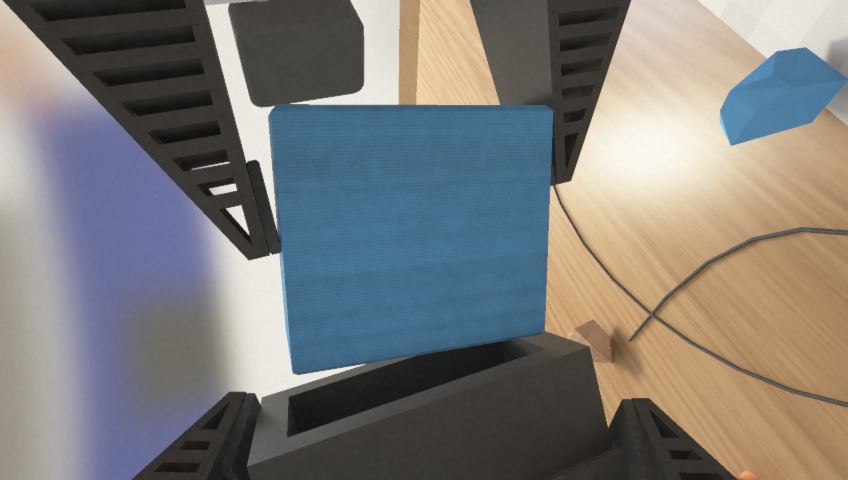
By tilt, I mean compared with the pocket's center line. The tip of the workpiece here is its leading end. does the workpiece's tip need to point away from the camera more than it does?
no

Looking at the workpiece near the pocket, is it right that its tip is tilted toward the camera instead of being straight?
No

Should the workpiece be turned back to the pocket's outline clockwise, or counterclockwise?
clockwise

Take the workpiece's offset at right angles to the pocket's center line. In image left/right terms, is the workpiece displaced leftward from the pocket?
No

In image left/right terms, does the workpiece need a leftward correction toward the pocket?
Yes

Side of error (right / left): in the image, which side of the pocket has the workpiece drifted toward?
Right

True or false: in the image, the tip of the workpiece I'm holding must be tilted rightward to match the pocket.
True
